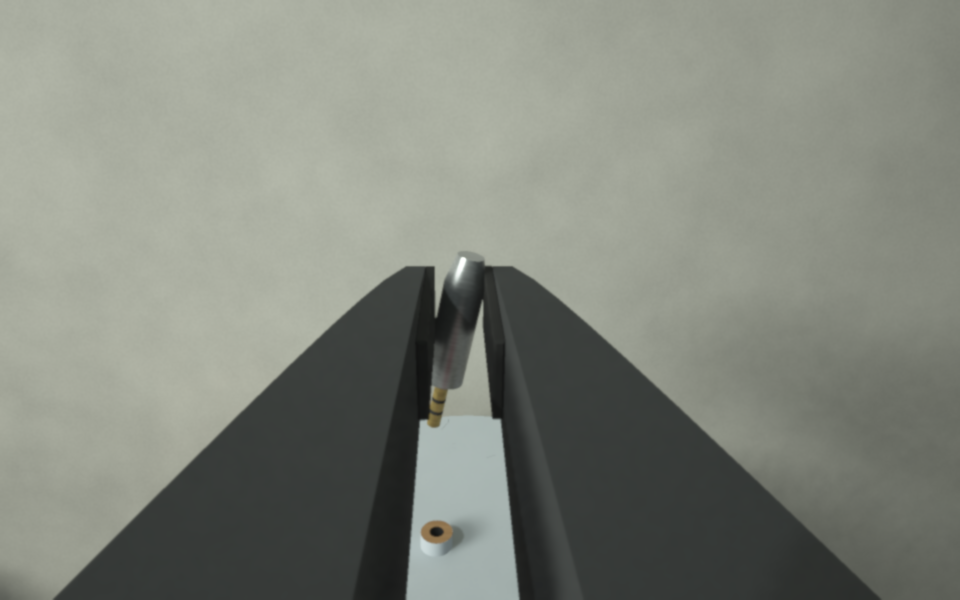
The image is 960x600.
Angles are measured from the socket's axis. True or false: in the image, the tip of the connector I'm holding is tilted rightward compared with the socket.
False

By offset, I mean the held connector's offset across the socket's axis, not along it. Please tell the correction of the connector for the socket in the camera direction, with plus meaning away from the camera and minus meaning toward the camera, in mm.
-1.5 mm

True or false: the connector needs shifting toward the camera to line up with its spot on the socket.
True

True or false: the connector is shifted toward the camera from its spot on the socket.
False

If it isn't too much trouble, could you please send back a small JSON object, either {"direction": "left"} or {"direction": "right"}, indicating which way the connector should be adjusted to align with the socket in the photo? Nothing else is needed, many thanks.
{"direction": "right"}

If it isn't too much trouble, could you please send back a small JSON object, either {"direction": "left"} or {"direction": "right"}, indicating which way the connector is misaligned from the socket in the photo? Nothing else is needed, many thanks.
{"direction": "left"}

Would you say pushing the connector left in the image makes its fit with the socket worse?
Yes
